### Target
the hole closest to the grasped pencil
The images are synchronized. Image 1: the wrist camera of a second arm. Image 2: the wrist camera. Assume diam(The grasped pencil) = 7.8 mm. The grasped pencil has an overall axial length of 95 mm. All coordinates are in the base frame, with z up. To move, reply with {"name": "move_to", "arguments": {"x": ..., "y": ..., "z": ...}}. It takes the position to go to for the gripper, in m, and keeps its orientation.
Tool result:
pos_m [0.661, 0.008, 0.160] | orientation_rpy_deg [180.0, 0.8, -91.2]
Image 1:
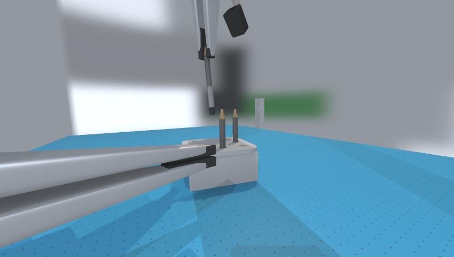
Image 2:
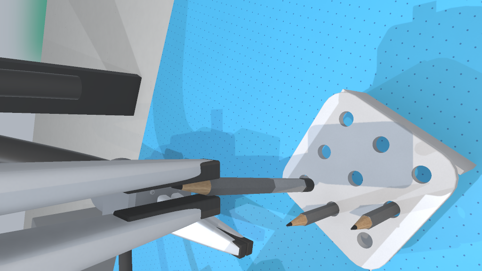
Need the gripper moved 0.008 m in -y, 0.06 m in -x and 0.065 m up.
{"name": "move_to", "arguments": {"x": 0.601, "y": 0.000, "z": 0.225}}
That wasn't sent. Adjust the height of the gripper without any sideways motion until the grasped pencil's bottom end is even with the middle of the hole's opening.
{"name": "move_to", "arguments": {"x": 0.661, "y": 0.008, "z": 0.119}}
